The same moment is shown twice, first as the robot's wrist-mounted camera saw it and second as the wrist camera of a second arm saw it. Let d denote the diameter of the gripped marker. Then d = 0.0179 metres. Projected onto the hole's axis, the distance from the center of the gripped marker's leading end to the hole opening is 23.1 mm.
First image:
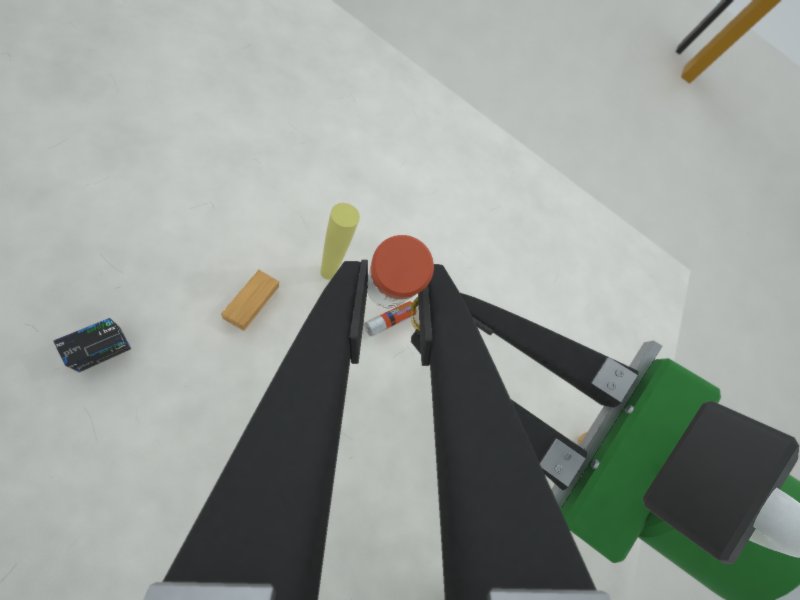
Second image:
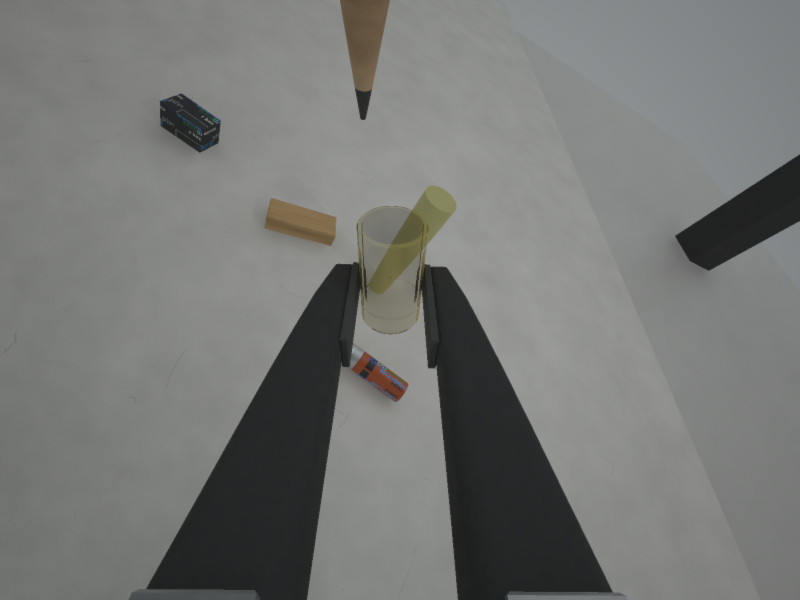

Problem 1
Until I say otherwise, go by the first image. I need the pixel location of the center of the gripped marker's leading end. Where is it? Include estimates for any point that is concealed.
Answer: (381, 296)

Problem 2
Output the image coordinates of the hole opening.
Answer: (430, 311)

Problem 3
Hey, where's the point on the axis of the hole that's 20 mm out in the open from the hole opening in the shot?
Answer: (432, 308)

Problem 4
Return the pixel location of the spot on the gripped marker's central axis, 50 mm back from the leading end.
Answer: (390, 282)

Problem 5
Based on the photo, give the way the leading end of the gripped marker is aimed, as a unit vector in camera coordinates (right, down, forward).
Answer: [-0.12, 0.09, 0.99]

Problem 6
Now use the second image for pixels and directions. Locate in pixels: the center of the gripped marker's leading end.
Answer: (363, 118)

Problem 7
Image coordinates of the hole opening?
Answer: (392, 225)

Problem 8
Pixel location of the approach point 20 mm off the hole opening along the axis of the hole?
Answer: (394, 165)

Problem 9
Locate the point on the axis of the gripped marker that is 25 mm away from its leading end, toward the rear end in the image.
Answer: (364, 27)

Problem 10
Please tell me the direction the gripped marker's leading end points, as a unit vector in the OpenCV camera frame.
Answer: [-0.09, 0.56, 0.82]

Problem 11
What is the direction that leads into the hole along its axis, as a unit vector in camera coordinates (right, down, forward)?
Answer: [-0.04, 0.69, 0.73]

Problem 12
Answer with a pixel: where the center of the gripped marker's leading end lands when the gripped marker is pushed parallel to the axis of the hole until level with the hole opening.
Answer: (365, 184)

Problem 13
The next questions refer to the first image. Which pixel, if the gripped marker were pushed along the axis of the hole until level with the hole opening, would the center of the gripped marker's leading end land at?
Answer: (384, 302)

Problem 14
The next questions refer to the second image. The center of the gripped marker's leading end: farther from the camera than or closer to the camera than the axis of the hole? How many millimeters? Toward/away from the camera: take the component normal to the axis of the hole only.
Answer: farther, 25.2 mm

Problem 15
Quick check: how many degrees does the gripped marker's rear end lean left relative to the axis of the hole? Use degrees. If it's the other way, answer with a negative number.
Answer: -3

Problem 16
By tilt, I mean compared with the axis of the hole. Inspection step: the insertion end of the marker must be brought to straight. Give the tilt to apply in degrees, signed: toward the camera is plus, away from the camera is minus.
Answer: 9°

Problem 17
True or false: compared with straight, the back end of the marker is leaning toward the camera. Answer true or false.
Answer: true

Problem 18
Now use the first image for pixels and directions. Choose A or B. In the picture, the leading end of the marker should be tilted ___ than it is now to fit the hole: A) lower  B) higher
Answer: A

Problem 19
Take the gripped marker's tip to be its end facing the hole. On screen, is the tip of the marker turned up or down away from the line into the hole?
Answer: up

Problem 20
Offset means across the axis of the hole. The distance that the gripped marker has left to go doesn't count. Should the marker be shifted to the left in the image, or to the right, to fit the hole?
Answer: It should be shifted to the right.

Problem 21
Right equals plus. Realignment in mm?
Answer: 26.2 mm
